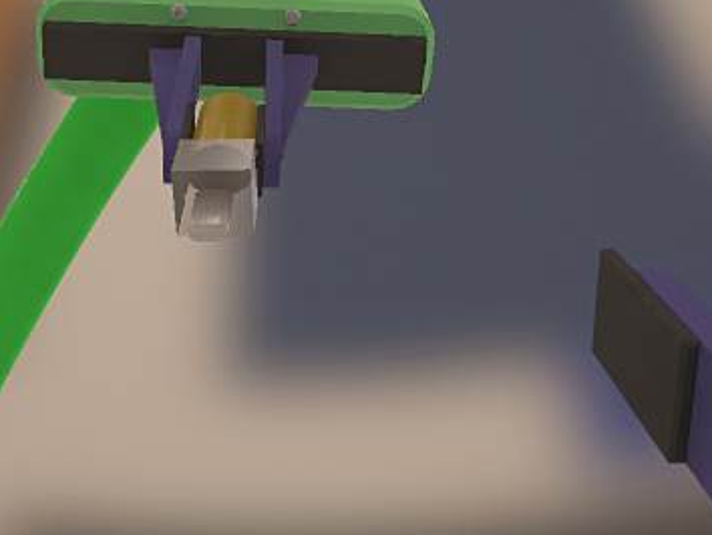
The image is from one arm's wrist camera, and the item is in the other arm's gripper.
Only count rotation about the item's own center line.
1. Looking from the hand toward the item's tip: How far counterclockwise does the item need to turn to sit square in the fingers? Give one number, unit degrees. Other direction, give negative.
5
